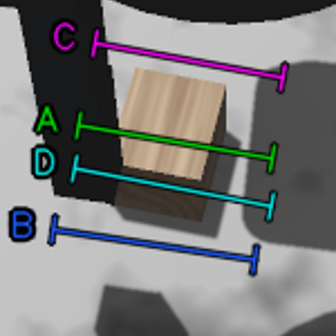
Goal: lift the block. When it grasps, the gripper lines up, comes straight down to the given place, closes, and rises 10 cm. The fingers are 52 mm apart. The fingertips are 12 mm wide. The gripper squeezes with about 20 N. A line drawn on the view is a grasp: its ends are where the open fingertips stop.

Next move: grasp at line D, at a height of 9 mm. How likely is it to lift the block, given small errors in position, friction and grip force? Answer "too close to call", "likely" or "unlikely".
likely
